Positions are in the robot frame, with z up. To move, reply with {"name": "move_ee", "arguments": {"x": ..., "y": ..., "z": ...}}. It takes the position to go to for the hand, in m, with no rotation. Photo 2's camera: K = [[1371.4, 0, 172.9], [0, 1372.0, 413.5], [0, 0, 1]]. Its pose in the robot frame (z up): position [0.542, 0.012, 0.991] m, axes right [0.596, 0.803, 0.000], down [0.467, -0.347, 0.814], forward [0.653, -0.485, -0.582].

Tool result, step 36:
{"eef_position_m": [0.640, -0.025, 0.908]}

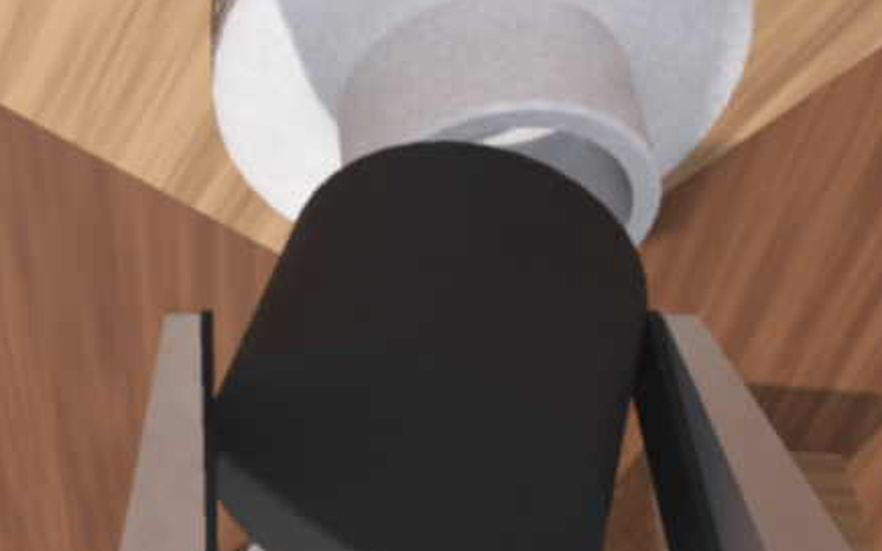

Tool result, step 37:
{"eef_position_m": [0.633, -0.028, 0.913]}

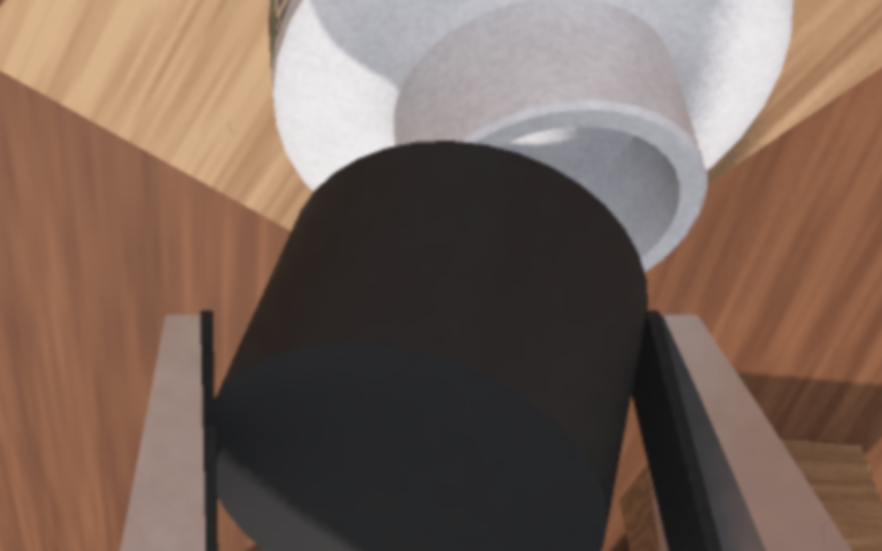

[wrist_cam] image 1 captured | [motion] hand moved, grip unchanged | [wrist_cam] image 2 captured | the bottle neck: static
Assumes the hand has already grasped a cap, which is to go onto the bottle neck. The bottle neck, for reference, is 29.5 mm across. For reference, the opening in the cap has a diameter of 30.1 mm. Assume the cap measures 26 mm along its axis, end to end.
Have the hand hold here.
{"name": "move_ee", "arguments": {"x": 0.633, "y": -0.028, "z": 0.913}}

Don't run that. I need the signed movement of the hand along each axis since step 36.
[-0.007, -0.003, 0.005]

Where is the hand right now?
[0.633, -0.028, 0.913]
